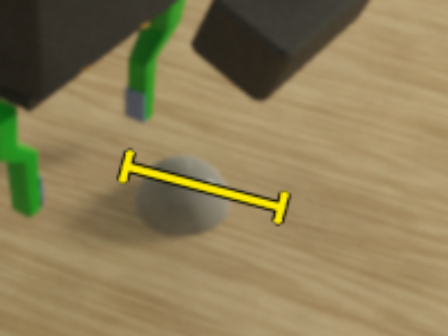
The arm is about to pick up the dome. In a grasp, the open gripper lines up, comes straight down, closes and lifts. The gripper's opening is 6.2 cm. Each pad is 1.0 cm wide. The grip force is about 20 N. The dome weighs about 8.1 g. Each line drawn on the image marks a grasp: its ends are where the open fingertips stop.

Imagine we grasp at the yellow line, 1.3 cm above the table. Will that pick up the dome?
No
